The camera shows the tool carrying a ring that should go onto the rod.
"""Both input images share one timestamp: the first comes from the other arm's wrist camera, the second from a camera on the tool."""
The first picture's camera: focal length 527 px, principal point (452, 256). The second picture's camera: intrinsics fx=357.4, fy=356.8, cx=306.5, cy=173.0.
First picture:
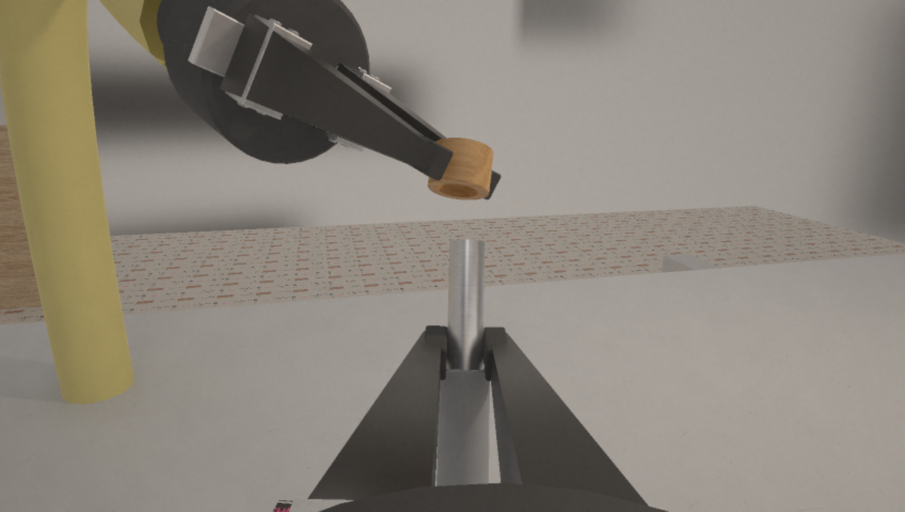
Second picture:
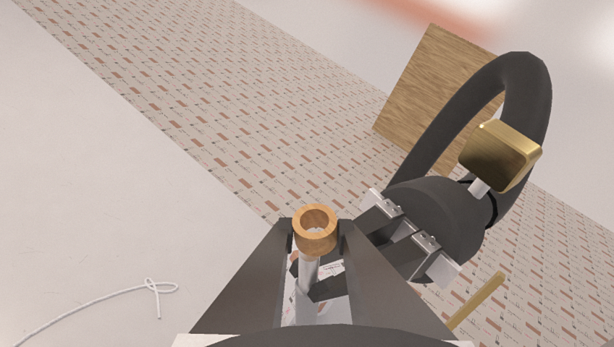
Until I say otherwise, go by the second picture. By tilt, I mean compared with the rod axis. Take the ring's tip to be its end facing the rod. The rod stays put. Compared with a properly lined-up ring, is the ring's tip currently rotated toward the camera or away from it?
The tip is rotated 4° toward the camera.
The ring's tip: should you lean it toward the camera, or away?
away
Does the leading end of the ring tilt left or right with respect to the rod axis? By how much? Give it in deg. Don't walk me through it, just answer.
5 degrees right
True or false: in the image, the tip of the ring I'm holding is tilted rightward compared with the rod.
True
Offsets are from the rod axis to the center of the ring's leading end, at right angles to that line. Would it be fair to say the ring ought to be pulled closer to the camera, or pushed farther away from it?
pushed
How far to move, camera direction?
2.1 mm away from the camera.
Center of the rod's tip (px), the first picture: (467, 242)
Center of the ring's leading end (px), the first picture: (457, 190)
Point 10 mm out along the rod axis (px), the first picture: (467, 211)
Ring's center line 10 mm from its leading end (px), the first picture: (461, 161)
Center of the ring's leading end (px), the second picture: (315, 238)
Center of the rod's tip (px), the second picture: (309, 251)
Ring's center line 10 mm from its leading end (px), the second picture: (314, 225)
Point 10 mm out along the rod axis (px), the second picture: (310, 241)
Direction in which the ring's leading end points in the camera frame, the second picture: [0.07, 0.71, 0.70]
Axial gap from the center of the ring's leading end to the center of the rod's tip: 16.6 mm
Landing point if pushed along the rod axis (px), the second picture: (314, 255)
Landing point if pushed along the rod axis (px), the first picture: (456, 241)
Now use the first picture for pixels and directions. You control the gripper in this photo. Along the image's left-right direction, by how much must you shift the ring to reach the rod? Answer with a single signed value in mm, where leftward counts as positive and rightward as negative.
-3.3 mm
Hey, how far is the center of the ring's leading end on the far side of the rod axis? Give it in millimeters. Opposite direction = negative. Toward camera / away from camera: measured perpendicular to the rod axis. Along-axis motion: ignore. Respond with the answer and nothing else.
-0.7
